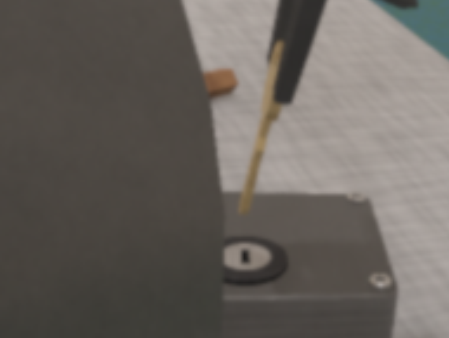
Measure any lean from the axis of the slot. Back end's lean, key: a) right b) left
a
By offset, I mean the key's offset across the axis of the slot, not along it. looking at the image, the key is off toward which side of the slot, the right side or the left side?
the left side
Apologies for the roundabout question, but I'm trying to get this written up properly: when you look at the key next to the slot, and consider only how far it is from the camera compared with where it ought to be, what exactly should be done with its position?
Move it closer to the camera
